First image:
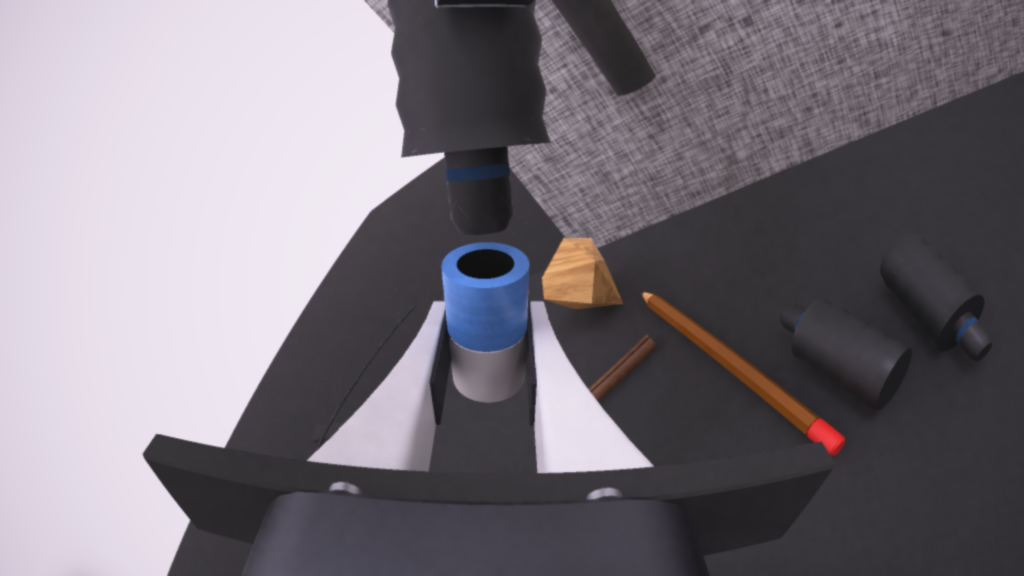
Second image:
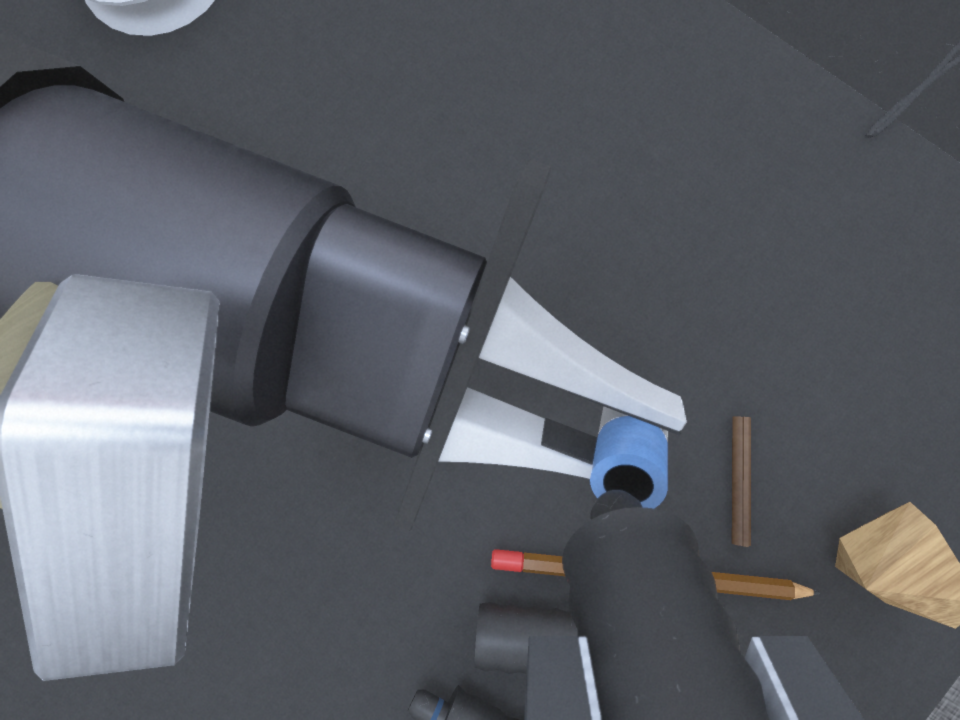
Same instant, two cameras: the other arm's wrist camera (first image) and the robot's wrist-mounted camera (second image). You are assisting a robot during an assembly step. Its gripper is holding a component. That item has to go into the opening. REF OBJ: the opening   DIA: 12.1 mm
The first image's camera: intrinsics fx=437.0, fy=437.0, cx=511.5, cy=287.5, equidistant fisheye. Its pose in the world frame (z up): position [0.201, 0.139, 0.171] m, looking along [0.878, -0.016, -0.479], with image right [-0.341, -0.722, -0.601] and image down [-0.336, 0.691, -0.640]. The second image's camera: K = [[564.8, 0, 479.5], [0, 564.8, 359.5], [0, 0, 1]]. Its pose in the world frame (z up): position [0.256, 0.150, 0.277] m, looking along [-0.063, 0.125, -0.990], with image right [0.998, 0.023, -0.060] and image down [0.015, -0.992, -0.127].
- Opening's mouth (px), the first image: [485, 263]
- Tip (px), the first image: [483, 229]
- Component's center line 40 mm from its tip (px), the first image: [464, 22]
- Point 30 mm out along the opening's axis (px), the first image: [482, 119]
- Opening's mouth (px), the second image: [628, 484]
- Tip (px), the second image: [614, 504]
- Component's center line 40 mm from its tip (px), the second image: [663, 673]
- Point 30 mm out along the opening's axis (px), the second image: [618, 582]
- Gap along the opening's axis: 9.2 mm
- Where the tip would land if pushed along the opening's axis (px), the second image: [617, 479]
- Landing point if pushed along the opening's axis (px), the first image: [484, 270]

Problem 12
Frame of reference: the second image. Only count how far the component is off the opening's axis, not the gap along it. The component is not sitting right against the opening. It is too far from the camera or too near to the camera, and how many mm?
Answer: Too near to the camera, by 1.1 mm.

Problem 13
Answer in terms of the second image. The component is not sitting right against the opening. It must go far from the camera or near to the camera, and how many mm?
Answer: Far from the camera, by 1.1 mm.

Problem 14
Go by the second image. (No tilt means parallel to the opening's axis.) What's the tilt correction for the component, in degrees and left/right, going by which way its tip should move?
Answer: 16° right

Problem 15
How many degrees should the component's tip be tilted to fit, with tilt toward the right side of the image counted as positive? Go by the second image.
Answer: 16°
